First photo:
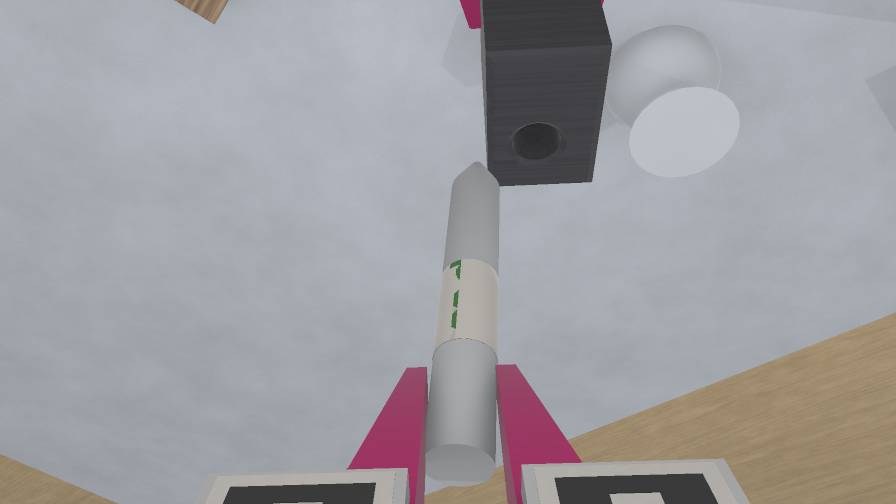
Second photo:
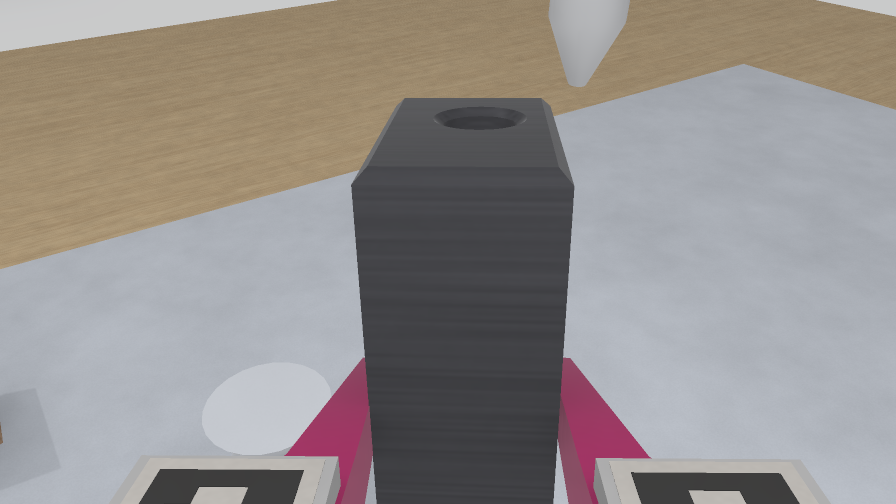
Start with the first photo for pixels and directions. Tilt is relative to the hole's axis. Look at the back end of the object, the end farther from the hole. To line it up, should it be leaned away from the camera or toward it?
Away
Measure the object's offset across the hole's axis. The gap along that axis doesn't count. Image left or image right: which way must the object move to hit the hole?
Image right
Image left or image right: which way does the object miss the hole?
Image left
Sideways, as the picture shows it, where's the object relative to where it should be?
Too far left
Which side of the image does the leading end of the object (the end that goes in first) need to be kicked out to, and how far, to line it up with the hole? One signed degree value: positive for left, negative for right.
3°
